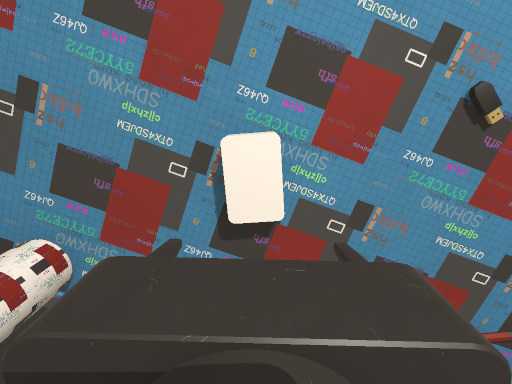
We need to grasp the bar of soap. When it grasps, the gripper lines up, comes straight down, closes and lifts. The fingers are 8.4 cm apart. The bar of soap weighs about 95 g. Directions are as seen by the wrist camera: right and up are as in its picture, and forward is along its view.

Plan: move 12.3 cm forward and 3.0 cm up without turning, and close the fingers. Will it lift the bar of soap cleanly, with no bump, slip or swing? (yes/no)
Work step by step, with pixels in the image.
Open fingertips: (214, 190) and (299, 191)
Their height above the table: 1.9 cm
Way in: clear.
The fingers overlap it by 0.6 cm from their tips.
Width at the pads: 5.5 cm
Once gripped, the pads press on it about 5° from head-on.
Weight: about 95 g
Center of mass: (253, 177), 1.2 cm horizontally from the middle of where it's gripped
The pads can hold that.
Answer: yes

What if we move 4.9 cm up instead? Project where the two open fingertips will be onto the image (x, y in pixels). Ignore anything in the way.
(181, 155) and (333, 158)

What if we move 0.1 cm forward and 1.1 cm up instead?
(182, 222) and (333, 226)
